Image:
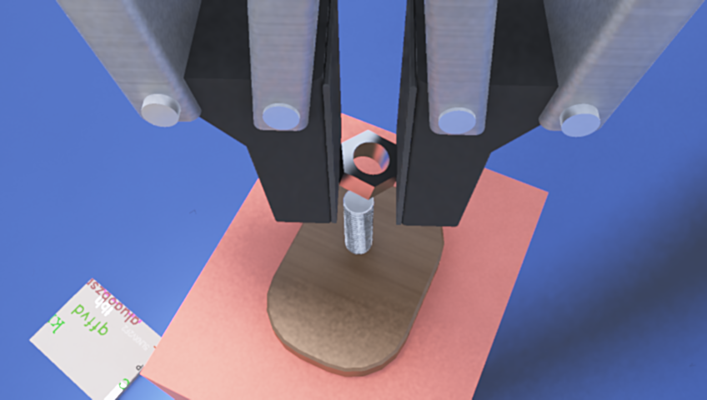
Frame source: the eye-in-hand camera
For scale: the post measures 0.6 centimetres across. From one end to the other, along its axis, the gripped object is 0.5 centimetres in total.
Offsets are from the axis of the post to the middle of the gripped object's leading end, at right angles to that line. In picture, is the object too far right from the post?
Yes
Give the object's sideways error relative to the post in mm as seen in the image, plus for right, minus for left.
+1 mm
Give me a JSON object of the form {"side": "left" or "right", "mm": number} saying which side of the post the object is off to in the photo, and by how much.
{"side": "right", "mm": 1}
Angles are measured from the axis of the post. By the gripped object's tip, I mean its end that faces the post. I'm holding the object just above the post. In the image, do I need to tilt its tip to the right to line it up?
Yes
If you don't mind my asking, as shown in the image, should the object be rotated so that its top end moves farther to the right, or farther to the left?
Its top end should move 11° farther to the left.
